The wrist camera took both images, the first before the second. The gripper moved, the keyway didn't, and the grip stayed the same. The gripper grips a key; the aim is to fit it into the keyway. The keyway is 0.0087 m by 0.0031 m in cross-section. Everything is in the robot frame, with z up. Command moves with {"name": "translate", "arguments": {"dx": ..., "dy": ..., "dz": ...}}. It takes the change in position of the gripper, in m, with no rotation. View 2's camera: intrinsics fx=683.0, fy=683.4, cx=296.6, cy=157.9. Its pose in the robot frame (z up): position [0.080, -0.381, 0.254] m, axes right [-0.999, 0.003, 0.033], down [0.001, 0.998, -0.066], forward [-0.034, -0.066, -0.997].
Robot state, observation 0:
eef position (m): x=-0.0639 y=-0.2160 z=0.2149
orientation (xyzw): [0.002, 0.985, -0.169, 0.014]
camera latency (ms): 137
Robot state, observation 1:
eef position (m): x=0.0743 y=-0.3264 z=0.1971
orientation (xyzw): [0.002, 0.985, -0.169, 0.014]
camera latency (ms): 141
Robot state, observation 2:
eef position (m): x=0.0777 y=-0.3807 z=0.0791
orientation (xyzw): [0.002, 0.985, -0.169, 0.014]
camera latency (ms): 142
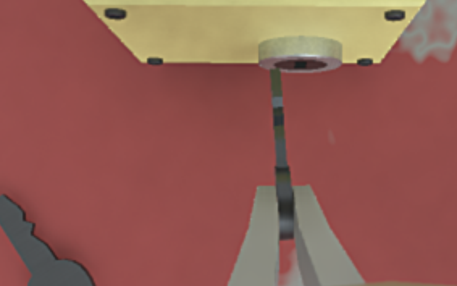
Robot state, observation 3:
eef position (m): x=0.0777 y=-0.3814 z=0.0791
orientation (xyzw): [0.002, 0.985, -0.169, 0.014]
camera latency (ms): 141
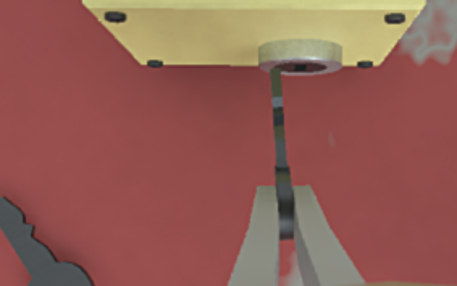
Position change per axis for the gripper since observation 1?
x=0.0034 y=-0.0550 z=-0.1180
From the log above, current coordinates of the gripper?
x=0.0777 y=-0.3814 z=0.0791
